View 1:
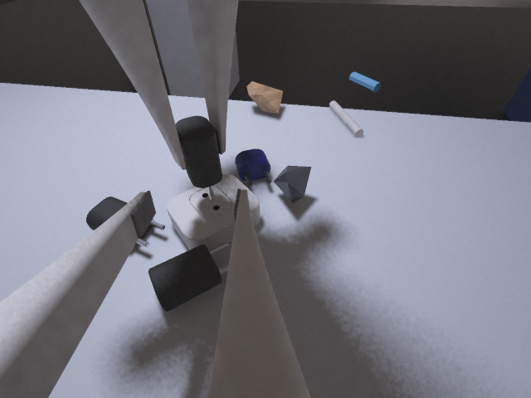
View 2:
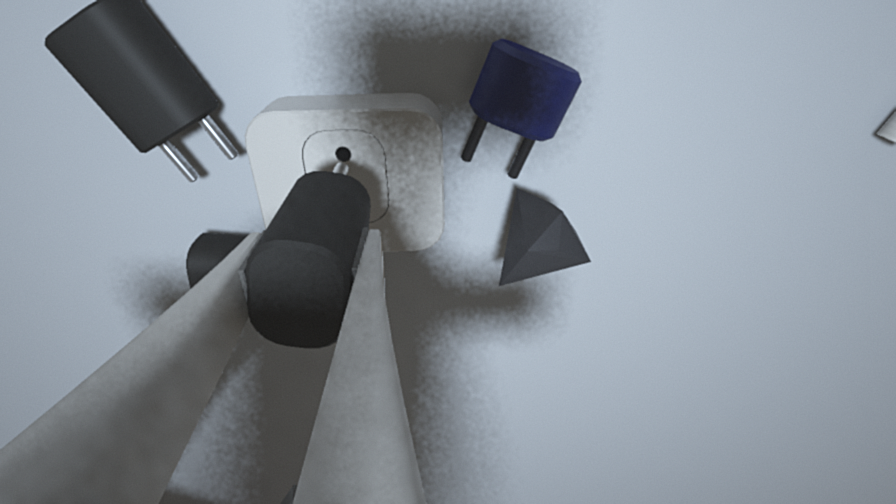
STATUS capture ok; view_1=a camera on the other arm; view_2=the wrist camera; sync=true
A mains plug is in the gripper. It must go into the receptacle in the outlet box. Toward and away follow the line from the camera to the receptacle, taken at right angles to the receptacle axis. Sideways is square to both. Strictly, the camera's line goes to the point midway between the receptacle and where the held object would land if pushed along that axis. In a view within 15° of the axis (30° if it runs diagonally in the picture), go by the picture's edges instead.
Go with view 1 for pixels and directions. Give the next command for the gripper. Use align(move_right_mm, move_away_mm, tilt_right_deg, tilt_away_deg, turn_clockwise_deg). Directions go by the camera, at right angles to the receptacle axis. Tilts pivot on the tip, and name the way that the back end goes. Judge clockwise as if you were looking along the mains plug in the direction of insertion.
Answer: align(0.0, 0.0, 0, 0, -10)

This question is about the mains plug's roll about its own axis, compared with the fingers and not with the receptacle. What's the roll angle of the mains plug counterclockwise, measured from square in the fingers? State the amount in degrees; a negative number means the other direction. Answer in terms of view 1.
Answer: -10
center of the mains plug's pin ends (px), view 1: (208, 190)
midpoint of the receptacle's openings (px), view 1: (210, 201)
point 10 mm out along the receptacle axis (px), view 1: (208, 193)
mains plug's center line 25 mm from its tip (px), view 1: (203, 166)
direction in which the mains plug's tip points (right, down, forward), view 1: [0.01, 0.70, 0.71]
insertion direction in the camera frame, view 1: [0.01, 0.70, 0.71]
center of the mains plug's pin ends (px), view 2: (340, 194)
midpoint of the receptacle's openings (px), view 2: (346, 179)
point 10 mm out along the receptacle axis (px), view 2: (341, 190)
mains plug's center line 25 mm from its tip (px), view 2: (325, 230)
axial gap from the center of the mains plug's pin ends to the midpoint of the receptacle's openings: 13 mm
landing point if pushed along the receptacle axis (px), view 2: (346, 179)
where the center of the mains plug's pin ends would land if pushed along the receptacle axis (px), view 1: (210, 201)
